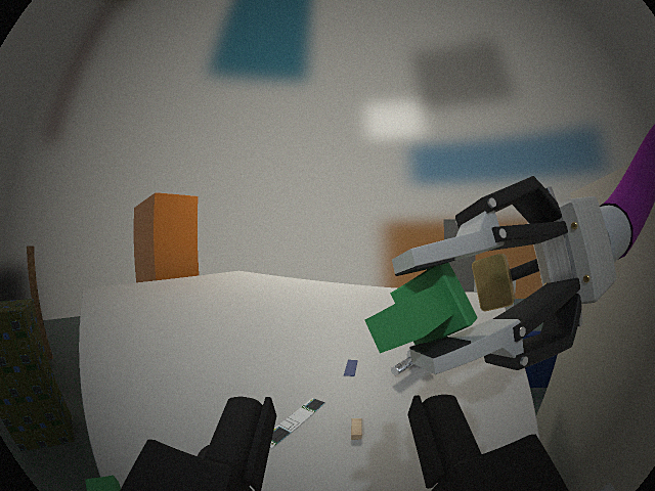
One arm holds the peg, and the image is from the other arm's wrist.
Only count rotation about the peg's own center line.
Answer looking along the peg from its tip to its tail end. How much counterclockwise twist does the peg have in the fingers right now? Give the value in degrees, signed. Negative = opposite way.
15.9
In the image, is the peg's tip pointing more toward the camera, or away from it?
toward
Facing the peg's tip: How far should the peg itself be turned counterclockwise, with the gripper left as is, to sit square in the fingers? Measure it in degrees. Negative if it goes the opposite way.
-15.9
